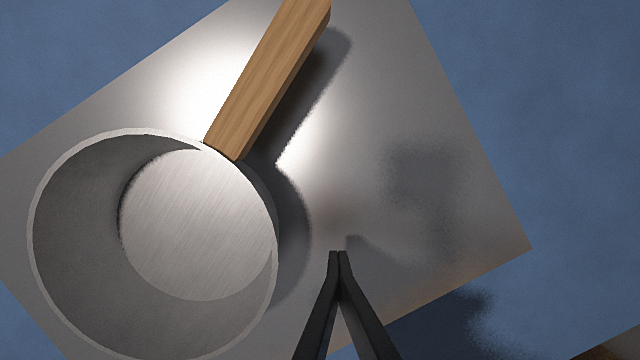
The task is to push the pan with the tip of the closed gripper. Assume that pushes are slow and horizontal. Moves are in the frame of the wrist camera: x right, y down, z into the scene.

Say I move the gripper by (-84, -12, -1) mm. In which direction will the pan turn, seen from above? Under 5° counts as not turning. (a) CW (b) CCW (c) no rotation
c
